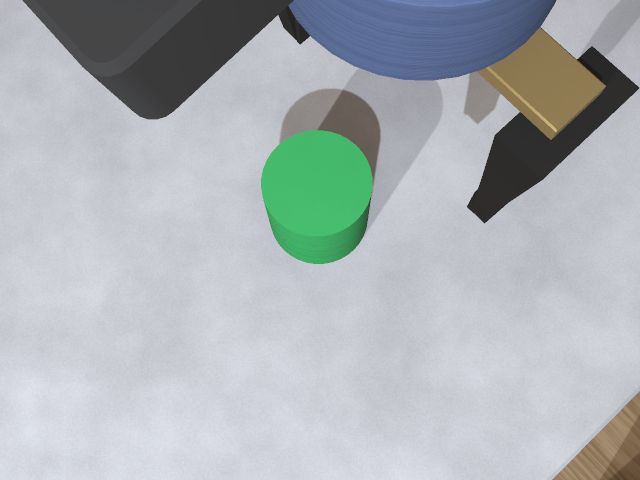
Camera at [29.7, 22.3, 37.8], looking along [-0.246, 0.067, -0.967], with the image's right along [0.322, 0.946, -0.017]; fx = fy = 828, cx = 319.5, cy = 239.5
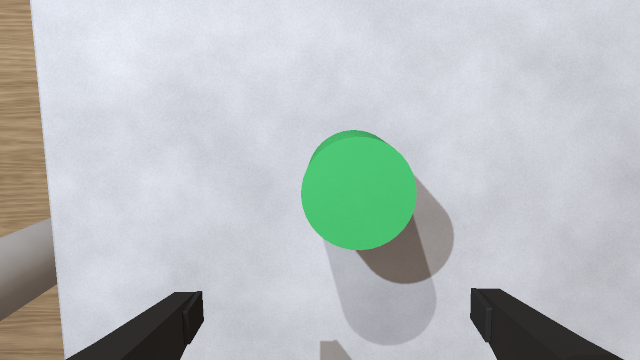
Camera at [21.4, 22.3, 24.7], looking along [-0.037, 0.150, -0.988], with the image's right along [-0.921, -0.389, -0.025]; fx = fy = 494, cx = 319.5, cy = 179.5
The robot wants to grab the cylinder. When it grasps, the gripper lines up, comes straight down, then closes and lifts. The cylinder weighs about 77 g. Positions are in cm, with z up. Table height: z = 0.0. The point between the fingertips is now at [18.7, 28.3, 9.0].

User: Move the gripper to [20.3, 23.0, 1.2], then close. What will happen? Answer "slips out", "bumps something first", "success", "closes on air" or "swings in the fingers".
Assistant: slips out

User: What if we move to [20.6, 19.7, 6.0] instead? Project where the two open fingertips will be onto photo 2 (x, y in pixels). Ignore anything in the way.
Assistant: [258, 49] and [502, 43]

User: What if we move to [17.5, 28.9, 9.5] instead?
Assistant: [226, 341] and [500, 338]
